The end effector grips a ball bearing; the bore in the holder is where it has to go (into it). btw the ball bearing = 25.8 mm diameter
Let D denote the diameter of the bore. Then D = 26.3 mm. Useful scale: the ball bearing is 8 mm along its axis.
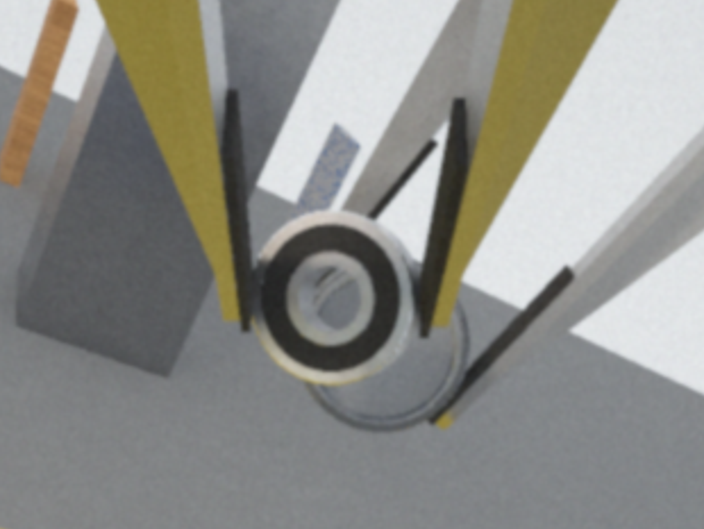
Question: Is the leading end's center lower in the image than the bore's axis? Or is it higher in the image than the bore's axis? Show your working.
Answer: Leading end at (342, 299), bore at (381, 349)
Gap along the axis ≈ 17.9 mm
Pushed straight in, it lands at (347, 298)
Its miss has a component of 50.9 px up in the image
Scale that way ≈ 5.73 px/mm
Offset = 50.9 / 5.73 = 8.9 mm
Final answer: higher
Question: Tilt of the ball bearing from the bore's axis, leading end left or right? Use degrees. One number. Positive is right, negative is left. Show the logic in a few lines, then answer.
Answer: Leading end at (342, 299)
10 mm back along its center line: (327, 299)
If it were straight, that would be at (339, 299)
The difference has a component of 12.1 px left
At about 6.65 px/mm, that's 12.1 / 6.65 = 1.8 mm
Its rear end leans asin(1.8 / 10) = 10° that way, so its leading end points right
Final answer: +10
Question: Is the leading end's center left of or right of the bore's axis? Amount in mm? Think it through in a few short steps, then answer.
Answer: Leading end at (342, 299), bore at (381, 349)
Gap along the axis ≈ 17.9 mm
Pushed straight in, it lands at (347, 298)
Its miss has a component of 34.7 px left
Scale that way ≈ 5.59 px/mm
Offset = 34.7 / 5.59 = 6.2 mm
Final answer: 6.2 mm left
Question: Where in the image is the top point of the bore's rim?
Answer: (382, 273)
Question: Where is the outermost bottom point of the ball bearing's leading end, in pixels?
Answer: (342, 380)
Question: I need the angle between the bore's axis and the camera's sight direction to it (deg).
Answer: 3
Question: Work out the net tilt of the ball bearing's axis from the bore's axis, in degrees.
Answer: 10
